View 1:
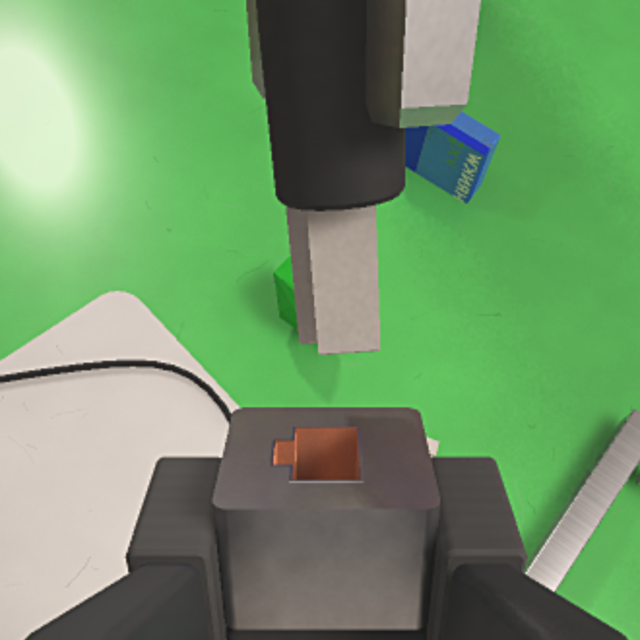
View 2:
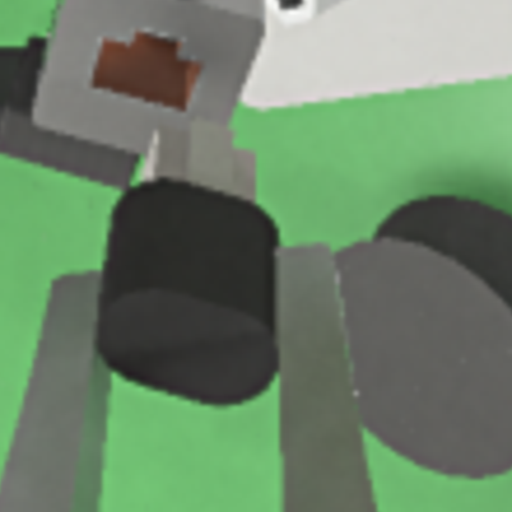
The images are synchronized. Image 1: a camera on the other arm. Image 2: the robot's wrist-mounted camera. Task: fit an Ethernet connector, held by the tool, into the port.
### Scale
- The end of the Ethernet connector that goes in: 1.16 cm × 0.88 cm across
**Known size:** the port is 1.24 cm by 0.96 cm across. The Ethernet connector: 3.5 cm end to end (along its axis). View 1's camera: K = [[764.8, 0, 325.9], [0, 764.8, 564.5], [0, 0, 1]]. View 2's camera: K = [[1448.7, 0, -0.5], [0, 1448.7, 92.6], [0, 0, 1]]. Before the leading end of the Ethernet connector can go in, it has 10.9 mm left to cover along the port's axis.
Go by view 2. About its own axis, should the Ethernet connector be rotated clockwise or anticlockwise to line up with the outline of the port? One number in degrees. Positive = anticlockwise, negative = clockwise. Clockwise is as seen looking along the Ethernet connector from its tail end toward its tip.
+1
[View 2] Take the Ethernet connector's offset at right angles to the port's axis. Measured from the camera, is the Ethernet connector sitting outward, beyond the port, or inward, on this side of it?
Outward
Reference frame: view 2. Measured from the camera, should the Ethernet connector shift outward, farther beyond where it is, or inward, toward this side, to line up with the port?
Inward
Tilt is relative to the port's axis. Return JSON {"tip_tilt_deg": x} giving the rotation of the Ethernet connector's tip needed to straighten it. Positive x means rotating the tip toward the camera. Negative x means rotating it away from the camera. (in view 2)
{"tip_tilt_deg": 5}
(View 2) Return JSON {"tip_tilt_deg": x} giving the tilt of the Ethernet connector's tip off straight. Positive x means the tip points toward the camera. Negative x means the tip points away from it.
{"tip_tilt_deg": -5}
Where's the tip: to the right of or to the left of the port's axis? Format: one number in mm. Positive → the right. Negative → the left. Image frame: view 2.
+7
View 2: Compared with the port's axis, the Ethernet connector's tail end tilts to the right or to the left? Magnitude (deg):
Left, 1 degree
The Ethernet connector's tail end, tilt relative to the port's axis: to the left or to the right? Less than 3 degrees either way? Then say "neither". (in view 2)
neither
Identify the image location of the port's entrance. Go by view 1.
(326, 452)
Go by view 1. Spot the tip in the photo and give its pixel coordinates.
(348, 333)
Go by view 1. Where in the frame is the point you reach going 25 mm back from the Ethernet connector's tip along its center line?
(333, 71)
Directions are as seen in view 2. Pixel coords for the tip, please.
(198, 159)
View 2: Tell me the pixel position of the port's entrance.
(145, 74)
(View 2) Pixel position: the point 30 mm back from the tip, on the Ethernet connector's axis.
(189, 317)
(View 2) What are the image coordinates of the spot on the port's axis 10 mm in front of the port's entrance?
(140, 121)
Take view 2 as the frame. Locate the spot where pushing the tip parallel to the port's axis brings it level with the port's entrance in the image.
(200, 107)
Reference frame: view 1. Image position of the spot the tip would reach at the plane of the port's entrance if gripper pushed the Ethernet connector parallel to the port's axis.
(347, 421)
